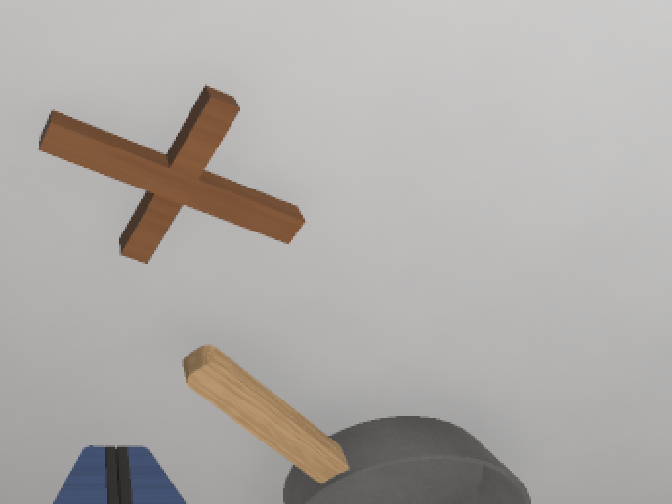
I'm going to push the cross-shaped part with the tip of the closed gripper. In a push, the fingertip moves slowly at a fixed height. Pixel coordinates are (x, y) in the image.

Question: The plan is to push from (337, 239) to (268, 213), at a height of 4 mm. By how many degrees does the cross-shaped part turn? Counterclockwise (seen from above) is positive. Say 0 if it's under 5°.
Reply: 0
